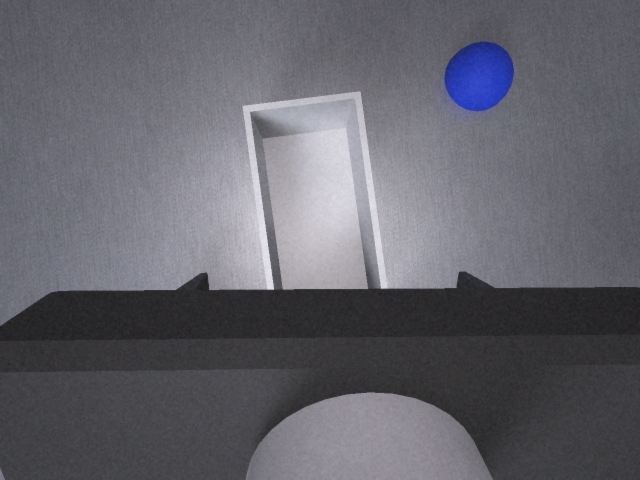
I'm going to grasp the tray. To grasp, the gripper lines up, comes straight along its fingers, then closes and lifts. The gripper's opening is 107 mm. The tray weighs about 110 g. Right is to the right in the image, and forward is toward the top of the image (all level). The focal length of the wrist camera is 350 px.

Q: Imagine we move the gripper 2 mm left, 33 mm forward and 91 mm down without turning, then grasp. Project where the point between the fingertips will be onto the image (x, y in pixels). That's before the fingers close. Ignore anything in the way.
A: (322, 219)

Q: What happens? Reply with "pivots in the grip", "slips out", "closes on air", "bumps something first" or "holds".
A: holds

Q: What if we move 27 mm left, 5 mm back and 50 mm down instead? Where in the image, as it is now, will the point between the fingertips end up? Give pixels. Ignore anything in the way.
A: (280, 279)

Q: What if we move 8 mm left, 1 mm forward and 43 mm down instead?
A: (315, 270)

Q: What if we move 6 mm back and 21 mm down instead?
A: (331, 288)

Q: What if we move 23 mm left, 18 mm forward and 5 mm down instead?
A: (282, 237)
